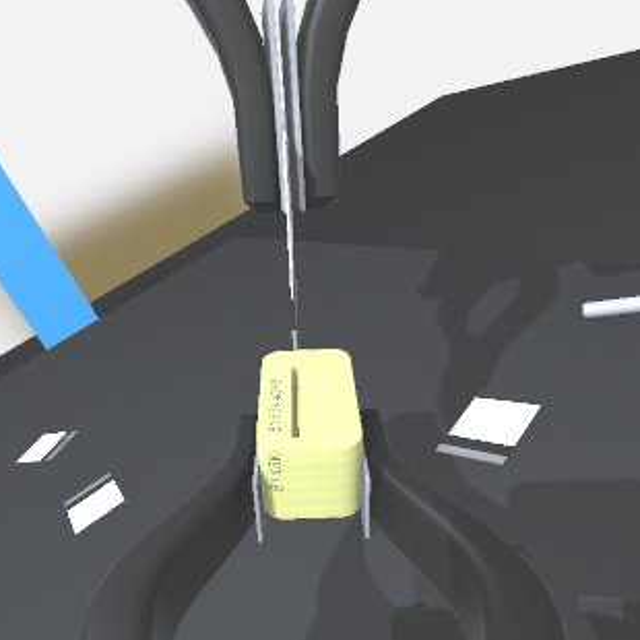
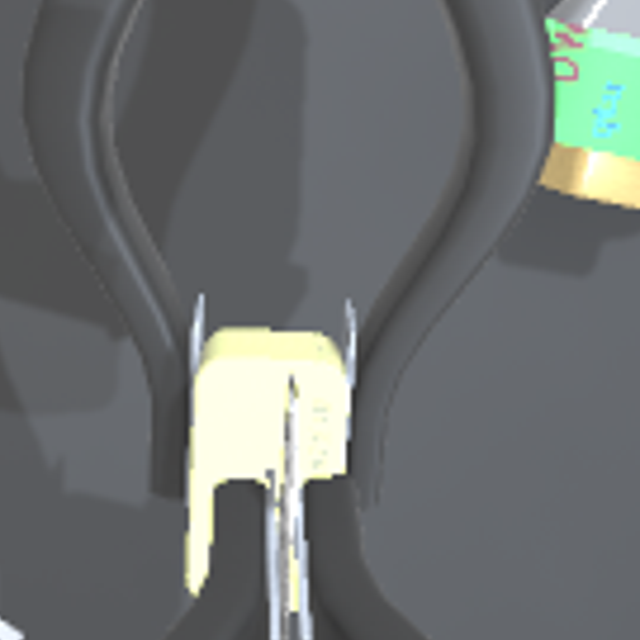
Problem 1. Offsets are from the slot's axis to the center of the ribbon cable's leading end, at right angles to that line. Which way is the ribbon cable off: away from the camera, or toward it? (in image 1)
toward
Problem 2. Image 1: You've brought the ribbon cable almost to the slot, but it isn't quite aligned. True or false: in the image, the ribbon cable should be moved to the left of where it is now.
True
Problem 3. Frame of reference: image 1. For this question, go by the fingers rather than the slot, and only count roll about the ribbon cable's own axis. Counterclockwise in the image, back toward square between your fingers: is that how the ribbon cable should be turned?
Yes
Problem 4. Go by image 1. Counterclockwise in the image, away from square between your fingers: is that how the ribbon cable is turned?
No
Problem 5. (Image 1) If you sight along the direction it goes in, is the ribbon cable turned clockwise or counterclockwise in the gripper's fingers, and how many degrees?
Clockwise, 5.8 degrees
